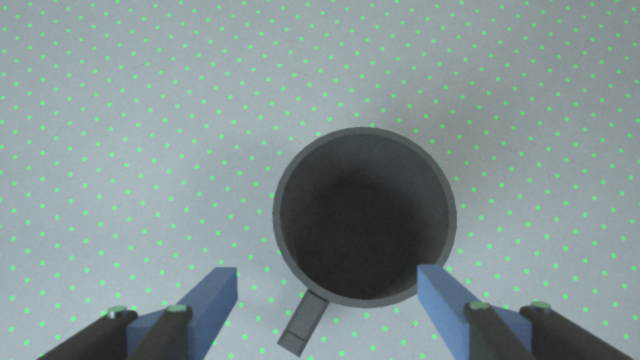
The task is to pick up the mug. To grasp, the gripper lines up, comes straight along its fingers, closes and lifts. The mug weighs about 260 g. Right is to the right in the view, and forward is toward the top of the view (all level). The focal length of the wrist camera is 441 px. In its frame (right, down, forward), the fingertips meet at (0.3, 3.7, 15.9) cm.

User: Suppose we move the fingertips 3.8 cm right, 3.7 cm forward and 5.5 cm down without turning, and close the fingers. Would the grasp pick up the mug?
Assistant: Yes
